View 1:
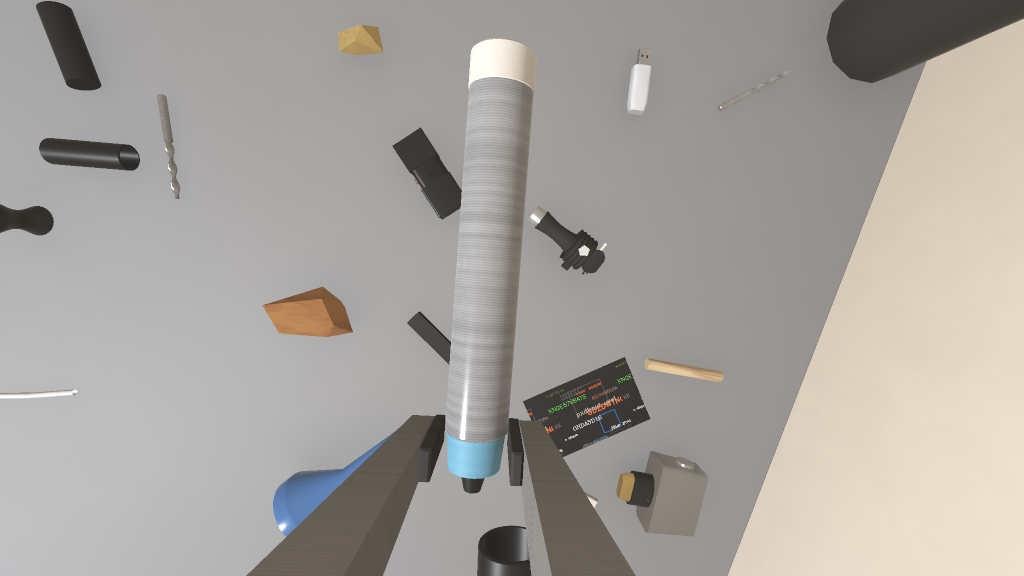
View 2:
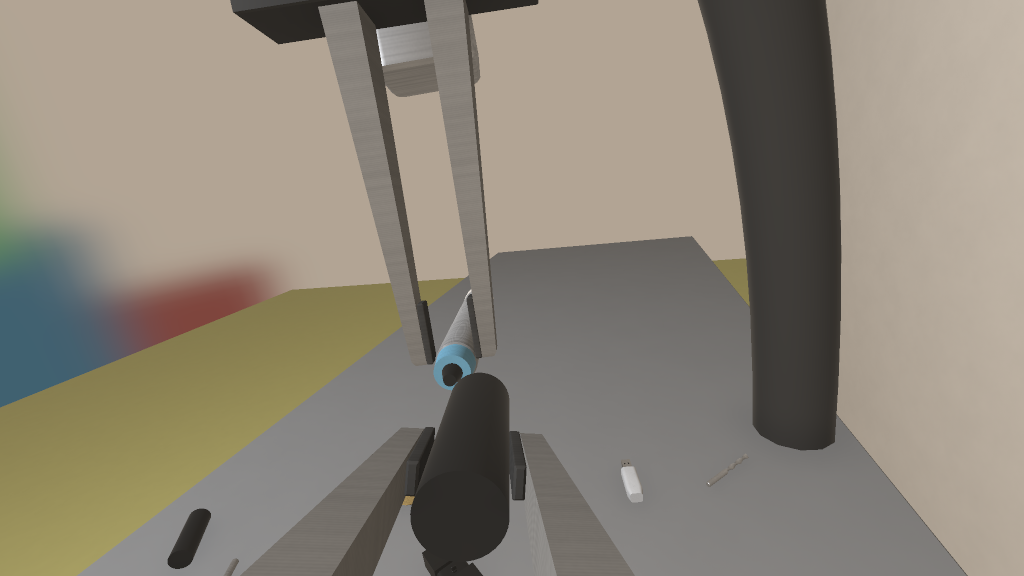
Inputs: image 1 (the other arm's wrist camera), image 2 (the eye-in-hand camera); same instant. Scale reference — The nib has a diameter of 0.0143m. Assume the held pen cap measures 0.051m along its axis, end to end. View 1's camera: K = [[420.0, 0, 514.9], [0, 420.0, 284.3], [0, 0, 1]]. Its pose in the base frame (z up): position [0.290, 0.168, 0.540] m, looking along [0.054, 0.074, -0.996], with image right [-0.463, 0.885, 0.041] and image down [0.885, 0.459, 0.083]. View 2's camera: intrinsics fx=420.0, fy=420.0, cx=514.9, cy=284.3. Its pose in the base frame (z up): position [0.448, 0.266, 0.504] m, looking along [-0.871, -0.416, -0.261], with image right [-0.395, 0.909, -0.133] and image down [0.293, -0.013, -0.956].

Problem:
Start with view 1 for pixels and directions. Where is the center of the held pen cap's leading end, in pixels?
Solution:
[513, 543]

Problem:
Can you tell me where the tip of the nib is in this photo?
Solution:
[472, 488]

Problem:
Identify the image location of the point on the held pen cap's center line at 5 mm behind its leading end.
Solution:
[512, 563]

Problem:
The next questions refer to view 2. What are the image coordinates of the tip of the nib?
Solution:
[449, 380]

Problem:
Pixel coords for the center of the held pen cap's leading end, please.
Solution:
[479, 400]

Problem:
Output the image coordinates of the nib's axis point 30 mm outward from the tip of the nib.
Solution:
[430, 431]

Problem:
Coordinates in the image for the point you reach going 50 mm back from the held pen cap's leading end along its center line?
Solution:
[460, 514]

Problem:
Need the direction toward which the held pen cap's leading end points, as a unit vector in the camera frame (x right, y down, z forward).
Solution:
[-0.01, -0.13, 0.99]

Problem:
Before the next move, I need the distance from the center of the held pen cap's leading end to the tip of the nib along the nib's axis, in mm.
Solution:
14.0 mm

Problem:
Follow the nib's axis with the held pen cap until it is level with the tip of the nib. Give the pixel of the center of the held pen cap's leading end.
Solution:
[483, 379]

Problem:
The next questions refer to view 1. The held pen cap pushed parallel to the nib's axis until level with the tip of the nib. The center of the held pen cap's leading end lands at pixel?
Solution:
[517, 488]

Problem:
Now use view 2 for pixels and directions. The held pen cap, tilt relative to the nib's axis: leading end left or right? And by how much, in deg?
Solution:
0°

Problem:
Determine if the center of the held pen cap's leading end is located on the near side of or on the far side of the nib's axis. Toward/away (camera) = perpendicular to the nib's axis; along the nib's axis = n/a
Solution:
Near side

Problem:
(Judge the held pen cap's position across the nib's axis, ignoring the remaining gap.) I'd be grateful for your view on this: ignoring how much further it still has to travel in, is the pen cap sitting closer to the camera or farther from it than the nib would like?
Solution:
closer

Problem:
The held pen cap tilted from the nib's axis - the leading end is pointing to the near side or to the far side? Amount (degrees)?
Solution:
Far side, 5°
